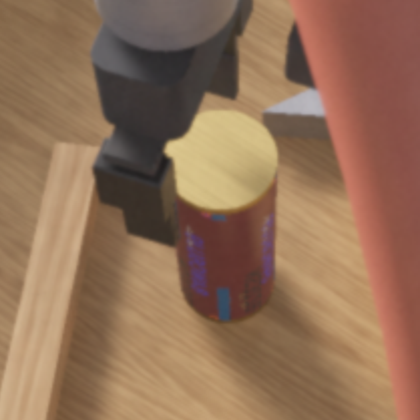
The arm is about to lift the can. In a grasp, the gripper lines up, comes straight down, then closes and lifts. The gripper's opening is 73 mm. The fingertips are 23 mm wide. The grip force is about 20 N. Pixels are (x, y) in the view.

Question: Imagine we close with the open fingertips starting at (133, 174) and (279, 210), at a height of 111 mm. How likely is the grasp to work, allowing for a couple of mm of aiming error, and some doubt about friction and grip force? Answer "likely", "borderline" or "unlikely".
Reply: likely
